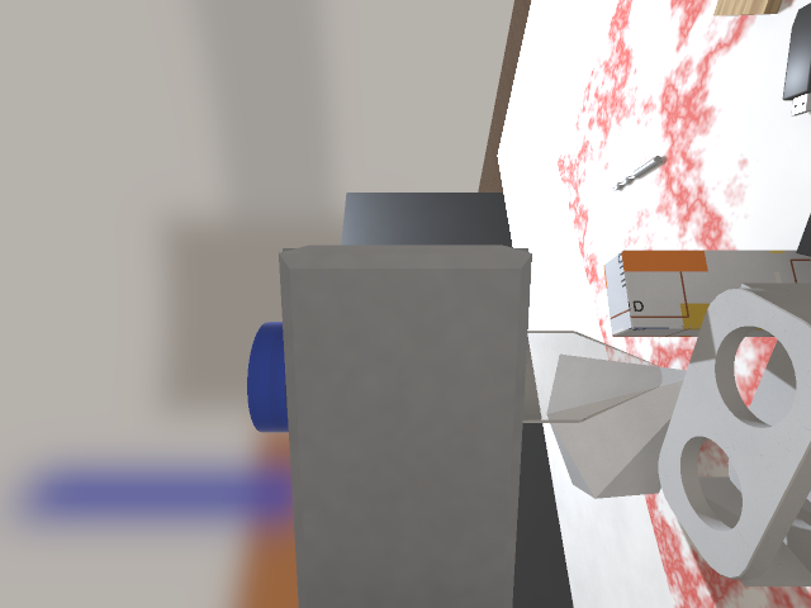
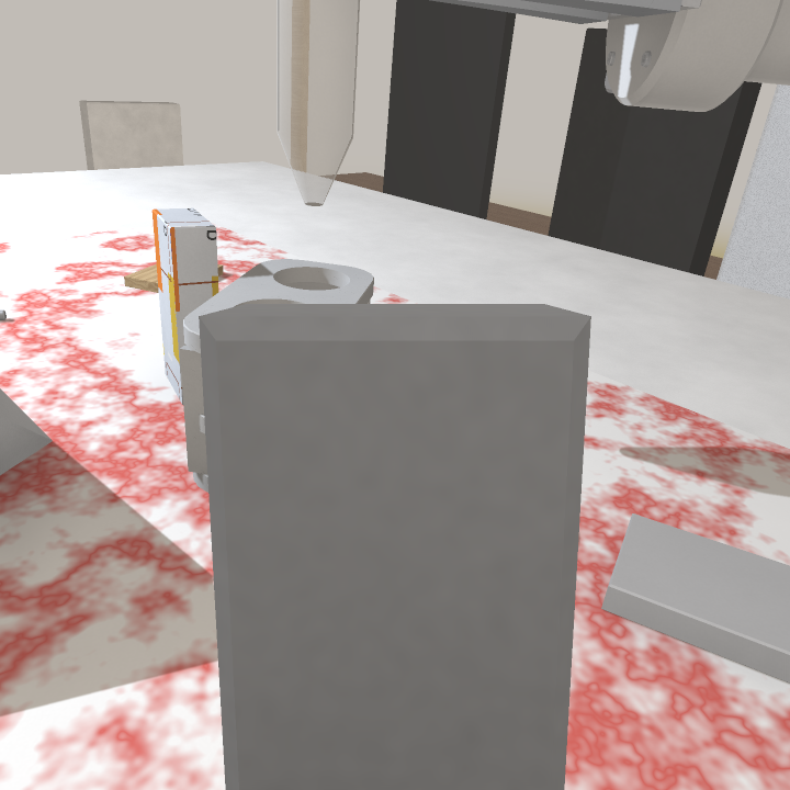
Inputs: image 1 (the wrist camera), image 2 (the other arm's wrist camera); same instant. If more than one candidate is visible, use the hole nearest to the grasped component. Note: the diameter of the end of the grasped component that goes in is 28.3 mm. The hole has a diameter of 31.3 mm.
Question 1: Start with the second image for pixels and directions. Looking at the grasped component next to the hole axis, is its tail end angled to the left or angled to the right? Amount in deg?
0.1° left

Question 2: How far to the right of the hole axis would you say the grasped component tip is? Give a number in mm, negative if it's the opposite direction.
0

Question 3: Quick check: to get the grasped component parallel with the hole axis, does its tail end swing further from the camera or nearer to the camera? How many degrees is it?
0.0°
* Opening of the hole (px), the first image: [750, 376]
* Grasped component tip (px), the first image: [655, 375]
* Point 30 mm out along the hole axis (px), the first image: [654, 376]
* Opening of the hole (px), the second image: [312, 277]
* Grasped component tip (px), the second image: [313, 204]
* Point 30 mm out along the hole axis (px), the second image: [314, 203]
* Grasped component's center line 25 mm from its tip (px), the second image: [315, 136]
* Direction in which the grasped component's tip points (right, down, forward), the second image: [-0.08, 0.89, 0.45]
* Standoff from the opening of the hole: 30 mm
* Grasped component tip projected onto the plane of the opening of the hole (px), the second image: [311, 277]
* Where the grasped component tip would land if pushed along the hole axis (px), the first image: [750, 375]

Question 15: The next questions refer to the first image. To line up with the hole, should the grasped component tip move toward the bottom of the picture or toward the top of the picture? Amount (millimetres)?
0 mm
